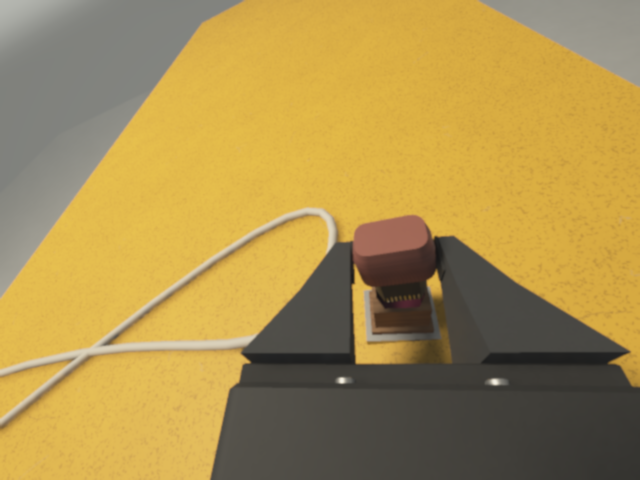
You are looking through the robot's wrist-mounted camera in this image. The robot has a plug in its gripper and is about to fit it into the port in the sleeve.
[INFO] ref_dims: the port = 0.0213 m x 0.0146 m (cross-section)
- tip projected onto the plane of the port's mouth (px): (401, 296)
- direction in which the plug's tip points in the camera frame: [0.32, 0.60, 0.73]
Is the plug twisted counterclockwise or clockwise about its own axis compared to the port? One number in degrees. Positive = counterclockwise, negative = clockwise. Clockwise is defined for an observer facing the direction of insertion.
-0.1
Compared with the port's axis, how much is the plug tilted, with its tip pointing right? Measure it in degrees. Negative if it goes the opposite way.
7.3
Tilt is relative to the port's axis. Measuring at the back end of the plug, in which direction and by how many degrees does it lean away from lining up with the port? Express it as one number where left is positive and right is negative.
+7.3°
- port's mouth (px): (399, 293)
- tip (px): (401, 285)
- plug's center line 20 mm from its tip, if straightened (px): (402, 259)
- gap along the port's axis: 9.3 mm
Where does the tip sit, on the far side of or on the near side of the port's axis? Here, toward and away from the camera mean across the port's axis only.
near side
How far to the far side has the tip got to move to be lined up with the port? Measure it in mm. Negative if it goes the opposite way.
1.5
